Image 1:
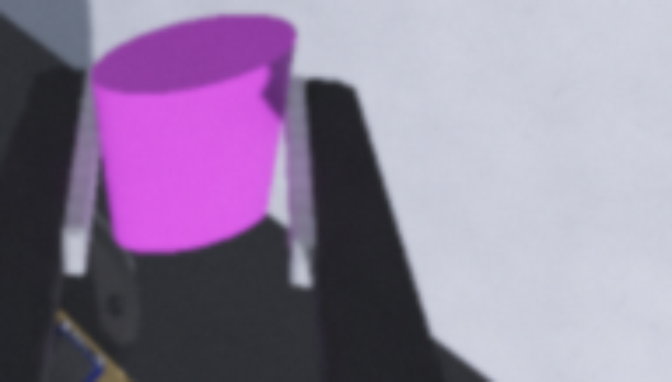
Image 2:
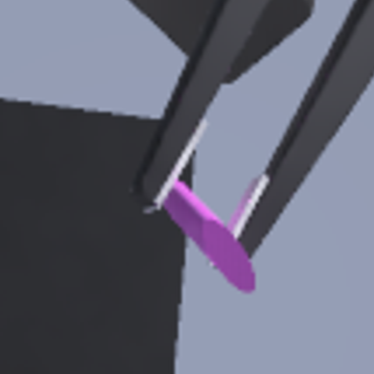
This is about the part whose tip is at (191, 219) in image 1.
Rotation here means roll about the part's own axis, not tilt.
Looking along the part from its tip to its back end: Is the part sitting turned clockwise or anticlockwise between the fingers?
clockwise
